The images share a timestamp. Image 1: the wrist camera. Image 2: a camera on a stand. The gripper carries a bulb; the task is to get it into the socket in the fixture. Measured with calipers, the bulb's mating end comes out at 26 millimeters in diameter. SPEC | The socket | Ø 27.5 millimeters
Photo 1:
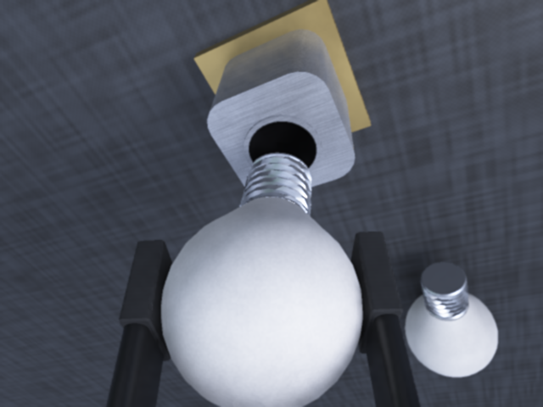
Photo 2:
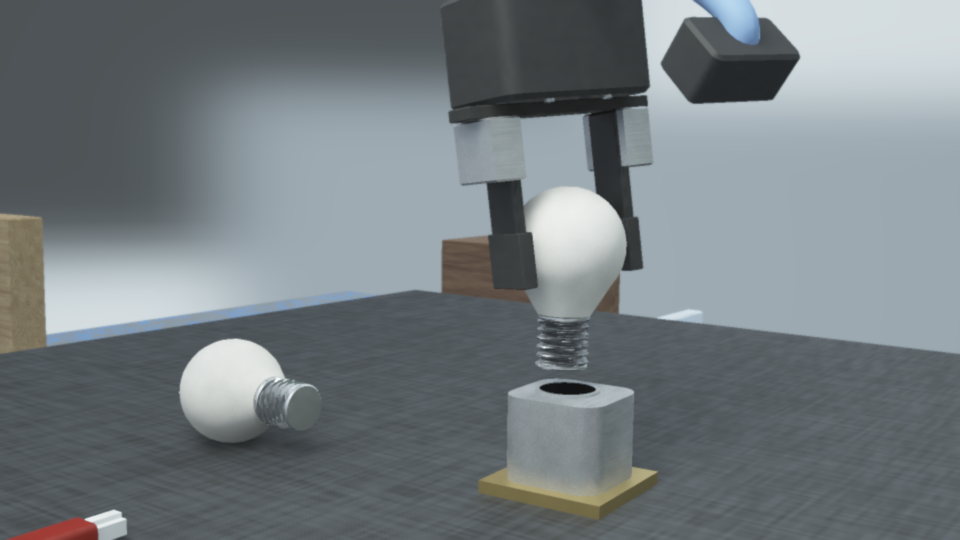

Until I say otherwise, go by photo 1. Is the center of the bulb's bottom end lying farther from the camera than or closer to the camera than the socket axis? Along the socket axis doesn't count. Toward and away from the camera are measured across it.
Farther
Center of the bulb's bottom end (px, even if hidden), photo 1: (279, 177)
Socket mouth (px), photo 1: (282, 150)
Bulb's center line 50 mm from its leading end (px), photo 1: (265, 279)
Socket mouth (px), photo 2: (567, 388)
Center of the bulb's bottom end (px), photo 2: (561, 366)
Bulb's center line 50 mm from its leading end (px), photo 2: (566, 264)
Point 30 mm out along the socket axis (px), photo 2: (568, 327)
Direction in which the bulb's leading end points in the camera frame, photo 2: [-0.04, 1.00, 0.09]
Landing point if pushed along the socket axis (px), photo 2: (561, 385)
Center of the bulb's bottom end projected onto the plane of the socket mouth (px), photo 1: (280, 163)

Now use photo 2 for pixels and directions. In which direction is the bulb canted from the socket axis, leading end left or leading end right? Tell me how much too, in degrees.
Left, 1°

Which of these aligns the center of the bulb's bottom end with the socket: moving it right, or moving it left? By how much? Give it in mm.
Right, 3.2 mm
